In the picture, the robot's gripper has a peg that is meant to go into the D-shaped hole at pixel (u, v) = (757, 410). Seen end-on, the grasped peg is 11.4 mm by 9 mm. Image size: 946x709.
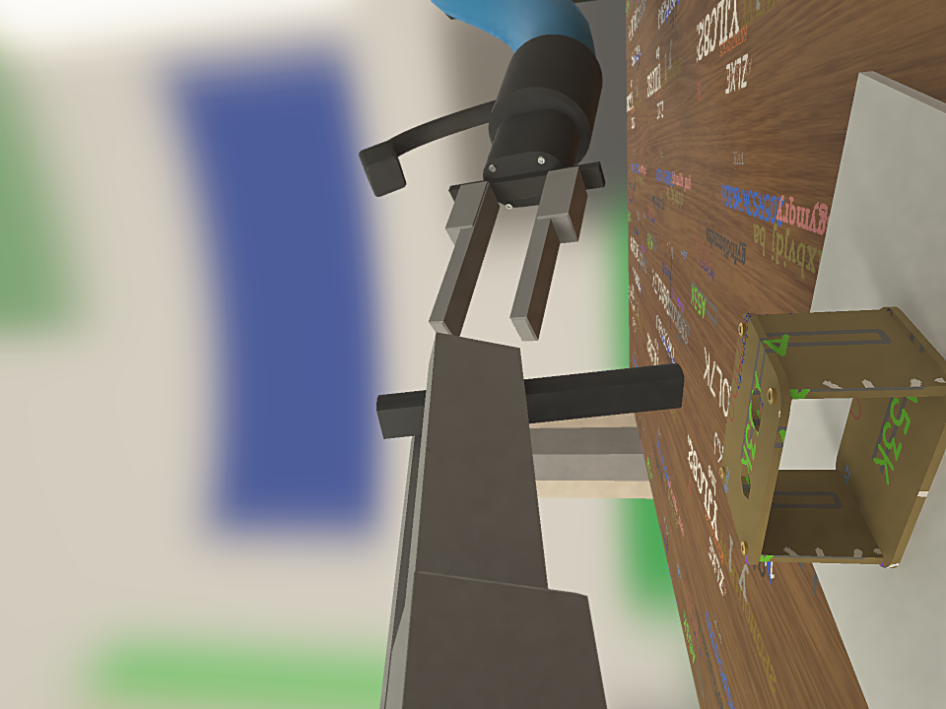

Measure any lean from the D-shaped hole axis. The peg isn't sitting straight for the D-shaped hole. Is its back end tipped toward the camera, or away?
Toward

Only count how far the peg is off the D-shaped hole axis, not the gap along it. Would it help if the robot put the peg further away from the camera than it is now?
Yes

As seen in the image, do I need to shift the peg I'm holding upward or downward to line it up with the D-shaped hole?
downward

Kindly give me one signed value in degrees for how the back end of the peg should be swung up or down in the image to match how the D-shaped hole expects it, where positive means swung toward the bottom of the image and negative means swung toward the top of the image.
-5°

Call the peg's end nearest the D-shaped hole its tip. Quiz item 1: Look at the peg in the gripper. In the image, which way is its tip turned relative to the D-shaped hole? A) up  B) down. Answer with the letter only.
A

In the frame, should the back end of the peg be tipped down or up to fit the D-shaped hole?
up
